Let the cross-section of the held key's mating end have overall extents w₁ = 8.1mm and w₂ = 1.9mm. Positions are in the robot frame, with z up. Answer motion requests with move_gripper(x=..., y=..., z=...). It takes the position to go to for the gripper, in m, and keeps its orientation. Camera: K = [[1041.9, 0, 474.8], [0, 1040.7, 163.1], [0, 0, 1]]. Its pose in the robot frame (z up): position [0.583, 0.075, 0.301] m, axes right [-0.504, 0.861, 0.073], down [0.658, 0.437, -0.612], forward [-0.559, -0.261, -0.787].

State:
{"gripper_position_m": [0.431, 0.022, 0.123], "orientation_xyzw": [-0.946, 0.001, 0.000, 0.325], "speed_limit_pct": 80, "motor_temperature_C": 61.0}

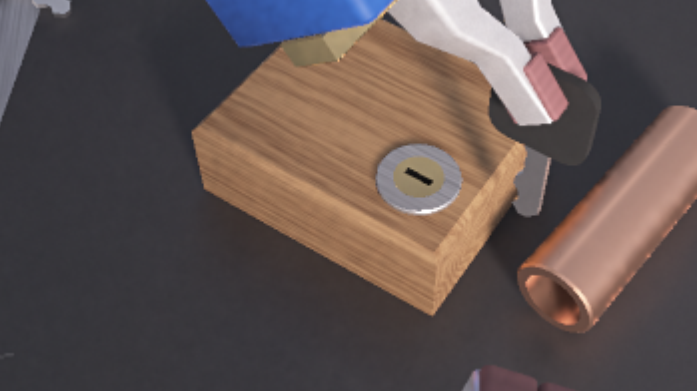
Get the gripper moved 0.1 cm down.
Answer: move_gripper(x=0.431, y=0.022, z=0.122)

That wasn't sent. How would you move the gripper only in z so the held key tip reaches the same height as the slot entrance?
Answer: move_gripper(x=0.431, y=0.022, z=0.116)
